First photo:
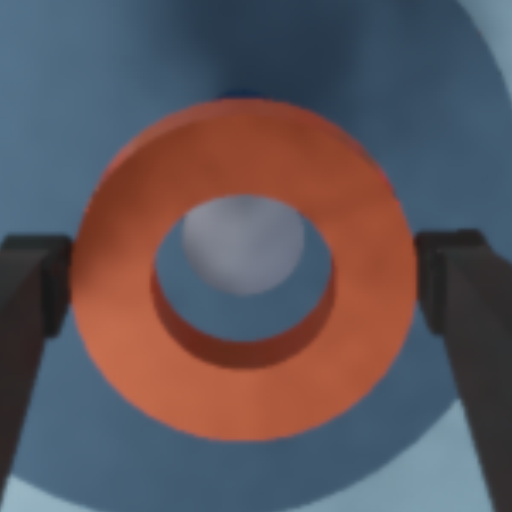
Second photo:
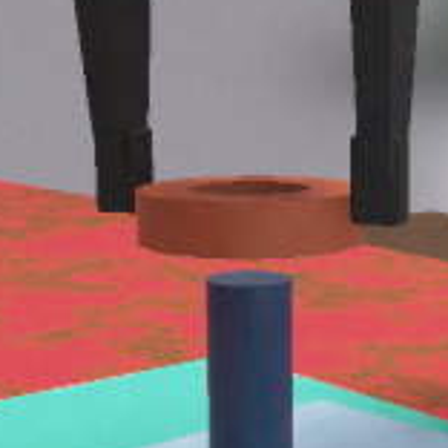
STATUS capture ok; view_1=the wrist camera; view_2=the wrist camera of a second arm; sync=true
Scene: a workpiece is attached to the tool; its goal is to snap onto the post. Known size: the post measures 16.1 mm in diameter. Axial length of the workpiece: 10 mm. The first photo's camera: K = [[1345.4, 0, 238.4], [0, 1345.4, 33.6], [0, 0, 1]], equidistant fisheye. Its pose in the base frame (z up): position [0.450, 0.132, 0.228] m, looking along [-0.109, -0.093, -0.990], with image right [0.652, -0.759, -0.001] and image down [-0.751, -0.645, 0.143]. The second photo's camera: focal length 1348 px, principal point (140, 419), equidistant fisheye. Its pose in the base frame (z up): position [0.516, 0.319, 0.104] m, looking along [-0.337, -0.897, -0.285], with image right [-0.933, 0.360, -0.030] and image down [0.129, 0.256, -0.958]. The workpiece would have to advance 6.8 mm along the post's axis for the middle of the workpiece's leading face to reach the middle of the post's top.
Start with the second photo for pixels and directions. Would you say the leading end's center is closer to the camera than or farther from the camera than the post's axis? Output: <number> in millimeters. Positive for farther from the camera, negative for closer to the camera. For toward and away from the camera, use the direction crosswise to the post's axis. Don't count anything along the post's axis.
1
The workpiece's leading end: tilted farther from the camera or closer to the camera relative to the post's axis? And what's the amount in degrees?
0°
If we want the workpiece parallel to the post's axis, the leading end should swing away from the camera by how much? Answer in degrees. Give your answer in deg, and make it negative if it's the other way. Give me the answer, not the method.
0
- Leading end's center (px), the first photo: (243, 259)
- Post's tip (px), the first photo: (243, 237)
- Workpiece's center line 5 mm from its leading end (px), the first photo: (243, 271)
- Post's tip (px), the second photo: (249, 277)
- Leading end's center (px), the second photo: (250, 240)
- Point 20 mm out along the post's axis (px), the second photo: (247, 170)
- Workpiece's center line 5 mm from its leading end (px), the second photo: (249, 213)
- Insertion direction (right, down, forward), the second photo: [0.03, 0.96, 0.29]
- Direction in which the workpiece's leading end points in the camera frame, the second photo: [0.03, 0.96, 0.28]
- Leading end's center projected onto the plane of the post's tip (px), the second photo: (250, 277)
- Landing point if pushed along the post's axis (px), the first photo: (243, 243)
